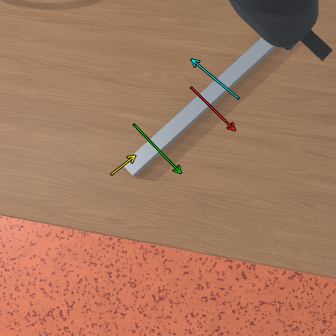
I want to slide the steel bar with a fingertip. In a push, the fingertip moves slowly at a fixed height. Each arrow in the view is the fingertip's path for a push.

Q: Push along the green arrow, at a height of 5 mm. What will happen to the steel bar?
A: It slides, and turns counterclockwise by about 25° (seen from above).
